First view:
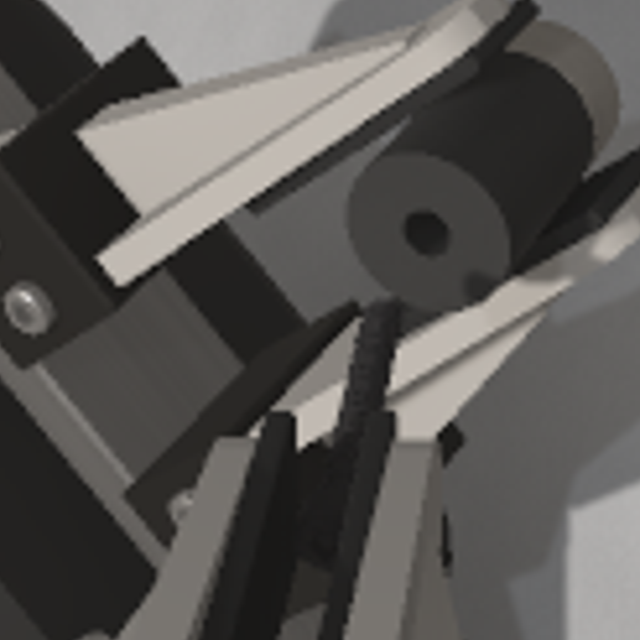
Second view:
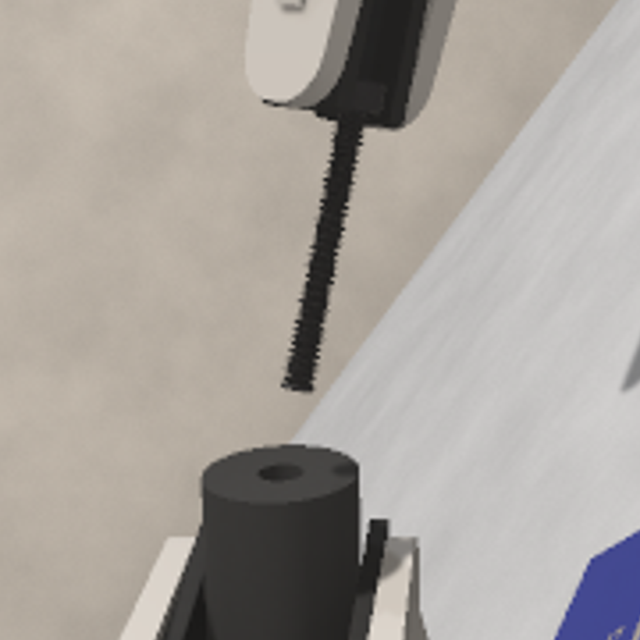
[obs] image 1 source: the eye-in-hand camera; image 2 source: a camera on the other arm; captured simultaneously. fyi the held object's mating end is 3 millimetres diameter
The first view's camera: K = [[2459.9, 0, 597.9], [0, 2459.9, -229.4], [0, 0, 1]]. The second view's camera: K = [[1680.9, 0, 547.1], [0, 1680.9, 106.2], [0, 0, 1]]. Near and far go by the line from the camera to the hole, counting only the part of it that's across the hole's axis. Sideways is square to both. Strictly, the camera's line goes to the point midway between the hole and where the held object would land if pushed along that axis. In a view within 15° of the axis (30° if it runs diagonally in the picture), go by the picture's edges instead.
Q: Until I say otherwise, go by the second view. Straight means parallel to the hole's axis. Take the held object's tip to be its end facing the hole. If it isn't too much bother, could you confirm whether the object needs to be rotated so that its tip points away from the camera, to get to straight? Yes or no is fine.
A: Yes
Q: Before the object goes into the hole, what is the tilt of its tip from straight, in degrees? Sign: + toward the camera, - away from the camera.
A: +13°
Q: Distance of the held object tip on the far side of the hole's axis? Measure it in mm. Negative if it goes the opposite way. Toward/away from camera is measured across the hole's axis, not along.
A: -2
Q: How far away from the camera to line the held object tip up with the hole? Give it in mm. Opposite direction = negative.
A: +2
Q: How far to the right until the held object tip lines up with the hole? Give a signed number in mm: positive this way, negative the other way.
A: -2
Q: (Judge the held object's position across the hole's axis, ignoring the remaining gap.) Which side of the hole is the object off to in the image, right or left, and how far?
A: Right, 2 mm
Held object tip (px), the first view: (383, 315)
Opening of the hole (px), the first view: (426, 233)
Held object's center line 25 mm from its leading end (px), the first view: (333, 528)
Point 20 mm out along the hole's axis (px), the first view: (305, 378)
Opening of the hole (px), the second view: (280, 472)
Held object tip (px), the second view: (297, 389)
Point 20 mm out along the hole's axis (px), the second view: (274, 244)
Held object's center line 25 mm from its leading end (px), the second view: (356, 97)
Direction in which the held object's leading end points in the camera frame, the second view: [-0.19, 0.98, -0.10]
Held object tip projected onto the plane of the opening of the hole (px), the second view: (299, 479)
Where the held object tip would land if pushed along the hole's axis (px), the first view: (428, 261)
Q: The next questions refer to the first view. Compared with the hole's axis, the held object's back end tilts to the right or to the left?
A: Right
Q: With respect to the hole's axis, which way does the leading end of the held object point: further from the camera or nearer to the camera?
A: Further
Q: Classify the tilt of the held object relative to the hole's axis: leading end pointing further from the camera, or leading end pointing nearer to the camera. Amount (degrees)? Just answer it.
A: Further, 12°
